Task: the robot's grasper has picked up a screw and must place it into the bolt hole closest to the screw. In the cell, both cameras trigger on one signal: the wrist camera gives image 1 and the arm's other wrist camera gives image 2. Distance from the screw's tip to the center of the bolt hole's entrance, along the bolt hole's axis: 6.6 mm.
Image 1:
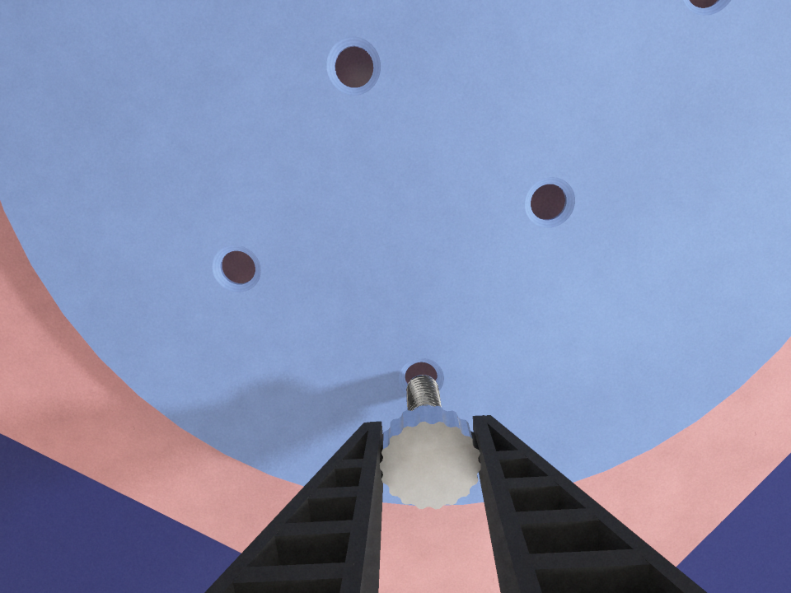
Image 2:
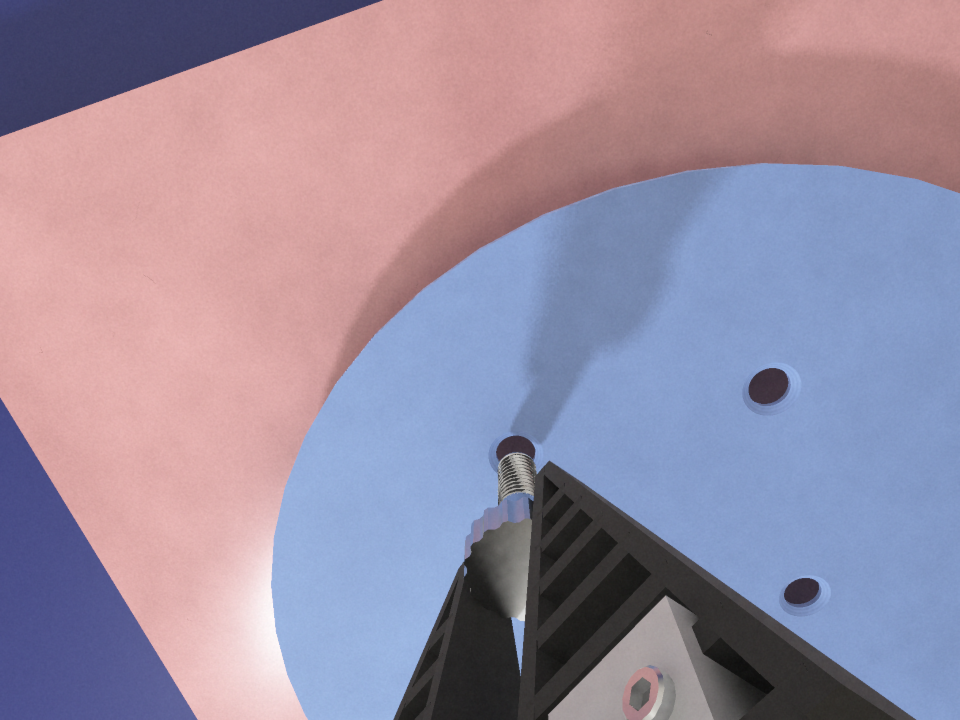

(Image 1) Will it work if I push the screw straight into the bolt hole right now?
Yes. It's lined up and straight, so push it straight in.
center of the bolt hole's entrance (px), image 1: [421, 378]
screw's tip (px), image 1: [422, 388]
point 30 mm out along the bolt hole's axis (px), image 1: [427, 429]
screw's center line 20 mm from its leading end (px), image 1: [425, 423]
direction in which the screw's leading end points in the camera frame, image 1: [0.00, -0.29, 0.96]
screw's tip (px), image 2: [516, 468]
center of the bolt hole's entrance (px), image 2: [516, 455]
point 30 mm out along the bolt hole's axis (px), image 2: [520, 523]
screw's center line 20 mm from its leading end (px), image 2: [520, 514]
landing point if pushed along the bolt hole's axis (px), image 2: [515, 455]
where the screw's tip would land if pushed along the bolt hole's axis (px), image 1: [421, 379]
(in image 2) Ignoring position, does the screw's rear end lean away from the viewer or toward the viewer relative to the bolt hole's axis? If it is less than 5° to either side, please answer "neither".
neither
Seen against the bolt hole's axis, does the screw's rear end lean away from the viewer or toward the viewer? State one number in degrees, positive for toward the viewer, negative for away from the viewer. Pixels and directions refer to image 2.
0
